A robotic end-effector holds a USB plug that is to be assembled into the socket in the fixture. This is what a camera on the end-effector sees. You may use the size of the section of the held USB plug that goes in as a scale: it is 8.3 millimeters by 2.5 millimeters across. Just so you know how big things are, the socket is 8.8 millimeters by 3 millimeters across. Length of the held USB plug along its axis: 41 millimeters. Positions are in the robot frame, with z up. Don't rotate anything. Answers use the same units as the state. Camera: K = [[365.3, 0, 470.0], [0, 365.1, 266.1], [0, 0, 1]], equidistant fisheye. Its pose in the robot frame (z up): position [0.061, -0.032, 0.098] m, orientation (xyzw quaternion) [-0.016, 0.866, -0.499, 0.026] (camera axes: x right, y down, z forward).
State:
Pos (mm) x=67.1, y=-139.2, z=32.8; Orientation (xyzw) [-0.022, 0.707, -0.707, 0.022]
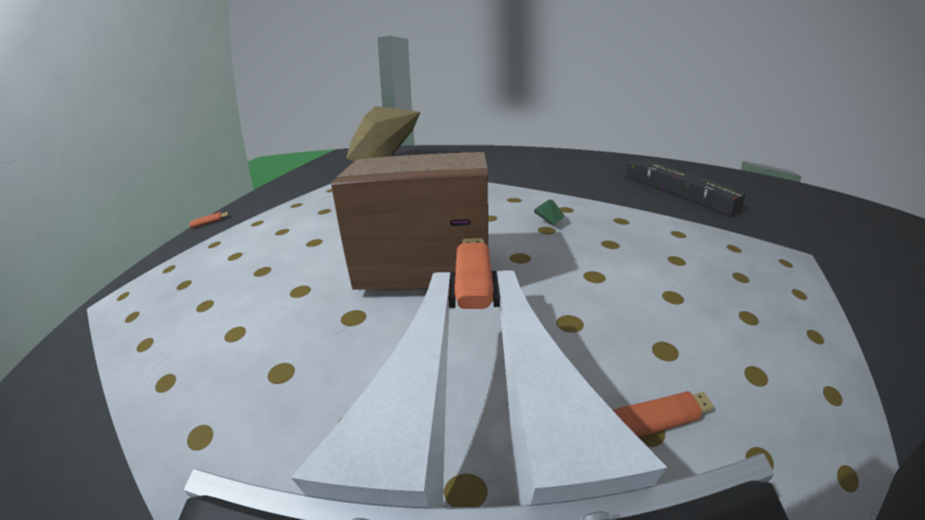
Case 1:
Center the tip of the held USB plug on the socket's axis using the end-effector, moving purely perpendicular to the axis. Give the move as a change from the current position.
x=5.0, y=0.3, z=2.8
